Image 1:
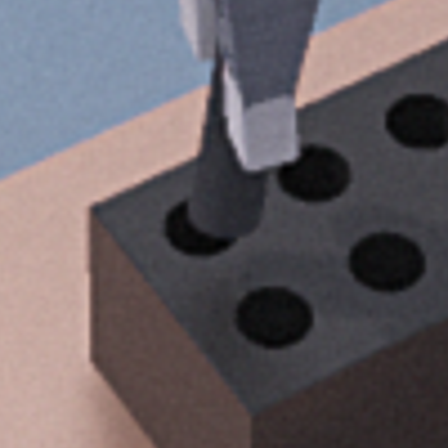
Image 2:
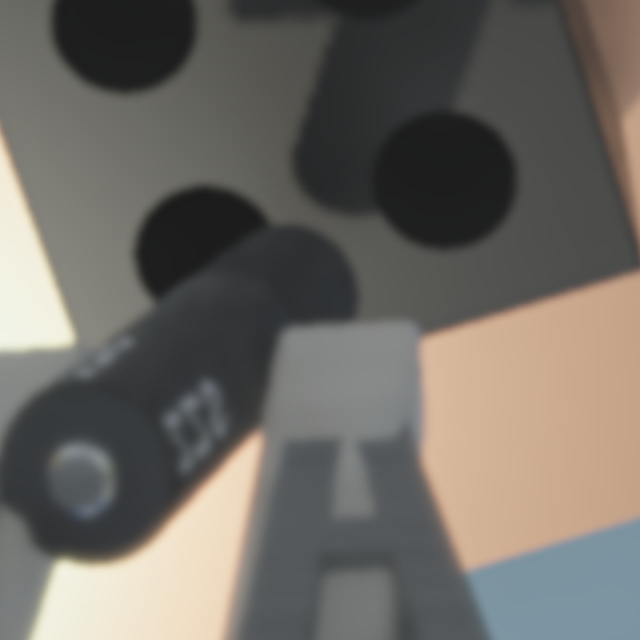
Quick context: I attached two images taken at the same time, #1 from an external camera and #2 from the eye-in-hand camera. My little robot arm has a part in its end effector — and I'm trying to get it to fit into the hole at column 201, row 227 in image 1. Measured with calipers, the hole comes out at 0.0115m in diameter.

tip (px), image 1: x=224, y=216
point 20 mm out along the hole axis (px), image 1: x=204, y=137
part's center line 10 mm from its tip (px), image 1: x=233, y=162
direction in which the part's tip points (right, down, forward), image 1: [-0.13, 0.72, 0.68]
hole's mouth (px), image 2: x=206, y=254
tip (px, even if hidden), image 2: x=290, y=294
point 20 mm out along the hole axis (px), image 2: x=170, y=360
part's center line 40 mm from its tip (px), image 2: x=110, y=453
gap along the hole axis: 11.0 mm
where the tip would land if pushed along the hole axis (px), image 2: x=303, y=239
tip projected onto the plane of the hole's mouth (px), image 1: x=222, y=264
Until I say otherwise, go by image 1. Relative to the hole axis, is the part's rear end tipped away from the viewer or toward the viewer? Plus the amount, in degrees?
away, 11.6 degrees
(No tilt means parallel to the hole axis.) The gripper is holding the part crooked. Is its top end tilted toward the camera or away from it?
away
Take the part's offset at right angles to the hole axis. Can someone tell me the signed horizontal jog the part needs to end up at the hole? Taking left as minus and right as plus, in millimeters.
-3.2 mm
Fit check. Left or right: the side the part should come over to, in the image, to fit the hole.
Left
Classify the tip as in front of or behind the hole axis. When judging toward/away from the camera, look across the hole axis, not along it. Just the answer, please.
in front
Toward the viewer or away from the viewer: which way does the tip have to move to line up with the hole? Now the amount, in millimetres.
away, 6.9 mm
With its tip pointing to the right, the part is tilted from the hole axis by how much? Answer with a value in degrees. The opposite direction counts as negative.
-6.2
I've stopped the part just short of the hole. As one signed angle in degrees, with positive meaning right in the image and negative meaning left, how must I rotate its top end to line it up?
-6.2°
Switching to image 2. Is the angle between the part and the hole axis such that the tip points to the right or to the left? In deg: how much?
right, 11.5 degrees
